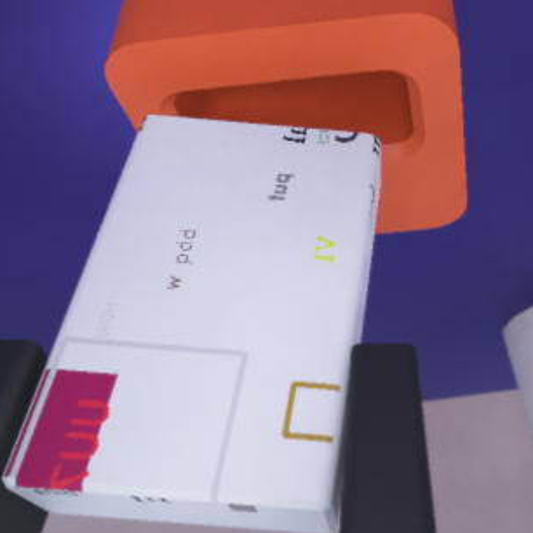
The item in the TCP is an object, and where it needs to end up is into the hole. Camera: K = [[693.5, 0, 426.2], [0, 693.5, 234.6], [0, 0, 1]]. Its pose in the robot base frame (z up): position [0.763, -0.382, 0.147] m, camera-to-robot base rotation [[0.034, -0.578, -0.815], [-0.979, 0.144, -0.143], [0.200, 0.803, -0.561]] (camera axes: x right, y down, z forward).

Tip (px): (267, 152)
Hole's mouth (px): (297, 127)
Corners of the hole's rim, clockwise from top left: (165, 102), (405, 76), (415, 149), (203, 172)
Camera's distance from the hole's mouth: 12.5 cm
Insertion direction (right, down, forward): [-0.07, -0.82, 0.56]
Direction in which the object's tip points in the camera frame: [0.06, -0.83, 0.56]
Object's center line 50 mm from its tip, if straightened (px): (243, 465)
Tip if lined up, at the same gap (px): (295, 169)
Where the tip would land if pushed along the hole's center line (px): (271, 109)
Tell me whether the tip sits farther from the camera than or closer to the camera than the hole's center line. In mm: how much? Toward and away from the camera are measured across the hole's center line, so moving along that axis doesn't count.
Closer, 3.9 mm
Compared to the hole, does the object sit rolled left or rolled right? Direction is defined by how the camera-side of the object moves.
Right
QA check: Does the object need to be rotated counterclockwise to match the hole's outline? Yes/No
Yes
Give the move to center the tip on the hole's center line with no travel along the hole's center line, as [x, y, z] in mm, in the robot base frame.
[-4.6, -3.9, 0.4]
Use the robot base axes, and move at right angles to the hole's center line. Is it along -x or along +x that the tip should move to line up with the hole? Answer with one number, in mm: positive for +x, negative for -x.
-4.6
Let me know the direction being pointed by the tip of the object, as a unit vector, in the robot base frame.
[0.03, -0.26, -0.97]
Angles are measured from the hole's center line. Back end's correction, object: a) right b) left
a
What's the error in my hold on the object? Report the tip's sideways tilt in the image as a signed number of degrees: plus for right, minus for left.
7°
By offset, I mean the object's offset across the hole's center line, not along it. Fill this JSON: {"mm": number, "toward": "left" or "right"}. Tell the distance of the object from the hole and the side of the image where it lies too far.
{"mm": 4.7, "toward": "left"}
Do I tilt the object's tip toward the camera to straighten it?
No.
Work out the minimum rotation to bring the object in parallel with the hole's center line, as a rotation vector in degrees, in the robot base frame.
[8, 1, 0]
